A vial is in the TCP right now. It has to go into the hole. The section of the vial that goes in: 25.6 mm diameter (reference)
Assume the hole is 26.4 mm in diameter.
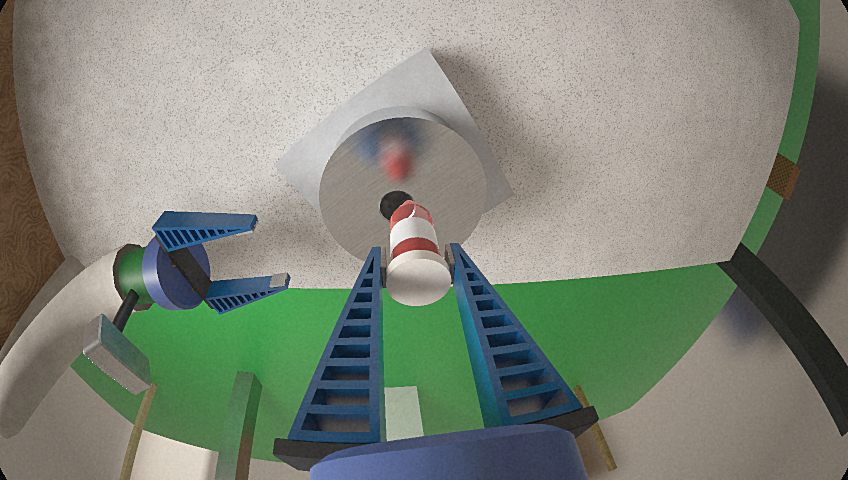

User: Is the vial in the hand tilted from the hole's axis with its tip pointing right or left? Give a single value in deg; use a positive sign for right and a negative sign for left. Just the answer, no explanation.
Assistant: 2.1
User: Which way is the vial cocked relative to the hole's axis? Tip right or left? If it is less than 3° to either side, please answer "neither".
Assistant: neither
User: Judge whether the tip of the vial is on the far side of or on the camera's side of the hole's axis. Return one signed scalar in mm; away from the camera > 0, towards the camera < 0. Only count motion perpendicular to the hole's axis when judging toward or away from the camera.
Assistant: -13.9
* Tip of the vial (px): [409, 204]
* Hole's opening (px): [397, 207]
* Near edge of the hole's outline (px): [394, 192]
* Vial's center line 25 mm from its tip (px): [411, 224]
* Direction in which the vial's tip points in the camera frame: [-0.10, -0.58, 0.81]
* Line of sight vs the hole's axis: 28.2°
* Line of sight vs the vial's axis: 29.2°
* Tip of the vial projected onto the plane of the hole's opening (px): [406, 189]
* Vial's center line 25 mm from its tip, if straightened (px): [412, 223]
